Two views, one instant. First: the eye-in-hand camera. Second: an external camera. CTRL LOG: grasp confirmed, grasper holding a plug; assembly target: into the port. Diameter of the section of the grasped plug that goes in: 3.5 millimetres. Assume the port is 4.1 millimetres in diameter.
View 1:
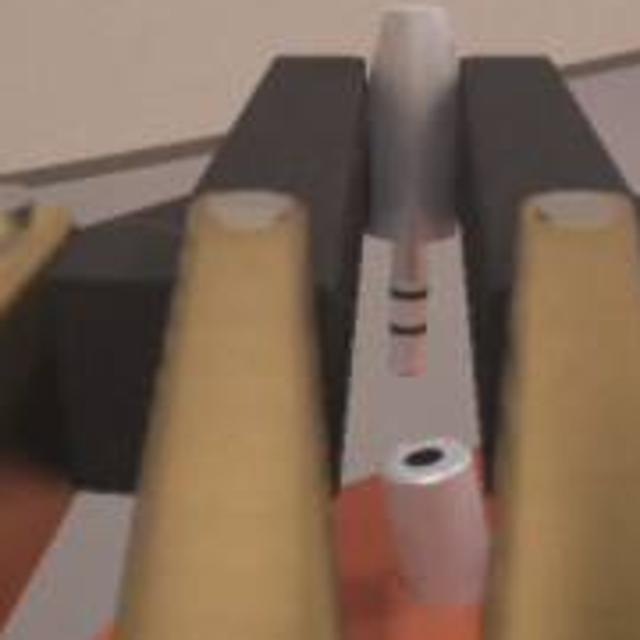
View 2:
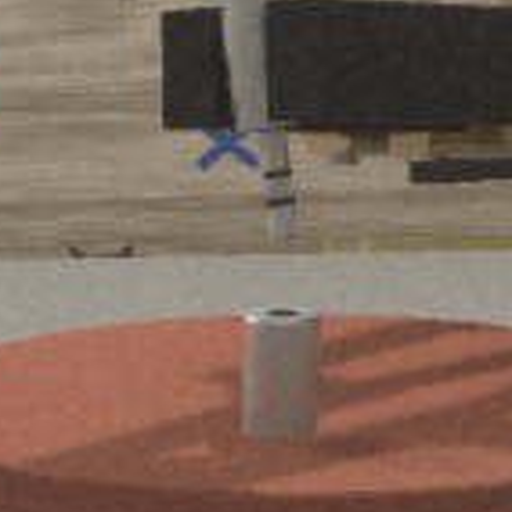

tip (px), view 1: (406, 371)
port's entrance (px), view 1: (423, 458)
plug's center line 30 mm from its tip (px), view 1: (415, 58)
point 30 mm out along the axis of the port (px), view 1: (366, 163)
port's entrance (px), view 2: (283, 313)
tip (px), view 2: (285, 239)
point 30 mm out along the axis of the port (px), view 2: (289, 74)
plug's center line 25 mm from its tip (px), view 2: (259, 39)
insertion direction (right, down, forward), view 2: [-0.04, 1.00, 0.08]
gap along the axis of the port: 9 mm
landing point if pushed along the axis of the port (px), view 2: (283, 313)
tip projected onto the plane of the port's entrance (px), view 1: (423, 458)
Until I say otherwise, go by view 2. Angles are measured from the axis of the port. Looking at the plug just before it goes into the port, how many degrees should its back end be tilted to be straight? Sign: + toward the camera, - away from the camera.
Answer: +8°
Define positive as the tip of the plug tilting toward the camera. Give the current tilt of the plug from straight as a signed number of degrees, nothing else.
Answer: 8
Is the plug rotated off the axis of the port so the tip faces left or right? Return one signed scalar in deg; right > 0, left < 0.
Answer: 9
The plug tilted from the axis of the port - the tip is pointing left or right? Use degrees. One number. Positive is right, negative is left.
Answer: 9
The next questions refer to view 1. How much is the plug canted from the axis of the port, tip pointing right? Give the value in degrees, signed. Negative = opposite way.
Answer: -12
